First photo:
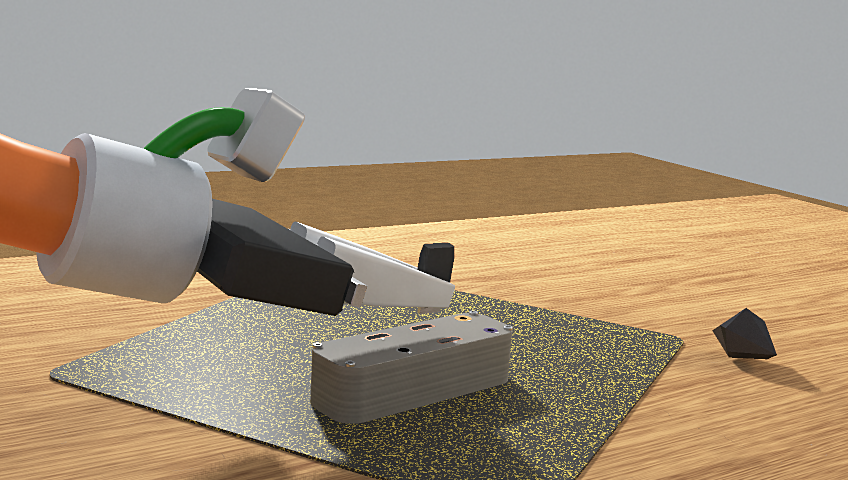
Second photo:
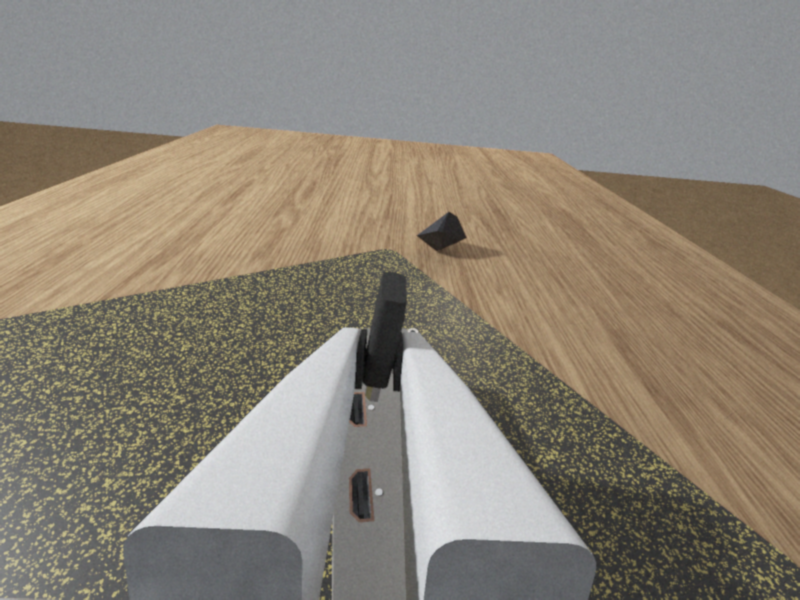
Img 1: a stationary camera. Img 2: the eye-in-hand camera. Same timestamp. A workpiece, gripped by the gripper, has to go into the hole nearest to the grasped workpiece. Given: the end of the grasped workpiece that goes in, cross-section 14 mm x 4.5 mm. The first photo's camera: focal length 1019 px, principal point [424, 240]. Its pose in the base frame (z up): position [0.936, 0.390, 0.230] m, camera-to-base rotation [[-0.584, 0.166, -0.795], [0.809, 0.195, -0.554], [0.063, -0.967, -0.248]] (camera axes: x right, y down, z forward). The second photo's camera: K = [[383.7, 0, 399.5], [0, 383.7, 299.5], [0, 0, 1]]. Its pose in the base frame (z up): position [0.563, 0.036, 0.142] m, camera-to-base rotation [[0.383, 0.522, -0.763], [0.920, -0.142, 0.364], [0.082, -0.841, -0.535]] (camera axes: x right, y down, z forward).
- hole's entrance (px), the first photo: [421, 327]
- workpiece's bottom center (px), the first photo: [427, 311]
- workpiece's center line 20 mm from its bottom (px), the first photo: [433, 280]
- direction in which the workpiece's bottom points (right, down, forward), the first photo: [-0.15, 0.93, 0.32]
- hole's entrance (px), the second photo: [356, 408]
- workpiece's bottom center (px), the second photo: [372, 387]
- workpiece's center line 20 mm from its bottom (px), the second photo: [382, 342]
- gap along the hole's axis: 11 mm
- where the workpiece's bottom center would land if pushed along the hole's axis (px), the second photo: [370, 409]
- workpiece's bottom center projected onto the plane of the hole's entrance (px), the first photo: [426, 329]

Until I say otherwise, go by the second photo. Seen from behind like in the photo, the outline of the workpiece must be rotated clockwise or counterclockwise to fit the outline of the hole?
counterclockwise

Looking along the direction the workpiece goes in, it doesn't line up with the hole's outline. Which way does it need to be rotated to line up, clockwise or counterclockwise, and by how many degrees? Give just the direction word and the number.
counterclockwise 8

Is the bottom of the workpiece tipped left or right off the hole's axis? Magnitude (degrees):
7° left

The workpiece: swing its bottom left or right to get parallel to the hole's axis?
right

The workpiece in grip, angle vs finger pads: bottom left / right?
left

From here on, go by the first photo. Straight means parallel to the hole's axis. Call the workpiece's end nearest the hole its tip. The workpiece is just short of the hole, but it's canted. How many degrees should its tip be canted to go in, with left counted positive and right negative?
-5°

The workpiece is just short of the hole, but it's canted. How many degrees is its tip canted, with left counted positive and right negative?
+5°
